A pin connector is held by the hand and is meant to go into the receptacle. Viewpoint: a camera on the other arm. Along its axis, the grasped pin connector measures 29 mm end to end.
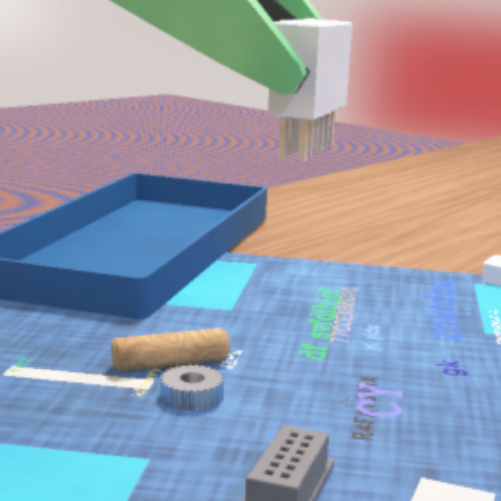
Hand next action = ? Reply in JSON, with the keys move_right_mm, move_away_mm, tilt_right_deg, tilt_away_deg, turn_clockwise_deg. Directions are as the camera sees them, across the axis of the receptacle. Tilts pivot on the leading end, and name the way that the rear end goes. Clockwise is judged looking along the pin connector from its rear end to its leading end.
{"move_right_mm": -0.2, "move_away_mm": -0.3, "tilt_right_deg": 0, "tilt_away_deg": 0, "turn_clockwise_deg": 0}

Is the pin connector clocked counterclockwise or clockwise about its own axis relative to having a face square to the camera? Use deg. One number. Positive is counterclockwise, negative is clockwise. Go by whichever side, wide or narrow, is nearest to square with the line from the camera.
-16

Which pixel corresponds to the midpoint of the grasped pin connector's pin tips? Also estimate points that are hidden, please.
[307, 151]

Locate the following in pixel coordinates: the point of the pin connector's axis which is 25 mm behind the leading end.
[313, 39]

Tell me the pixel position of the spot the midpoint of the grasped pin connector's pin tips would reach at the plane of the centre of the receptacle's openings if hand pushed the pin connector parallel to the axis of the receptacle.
[290, 453]
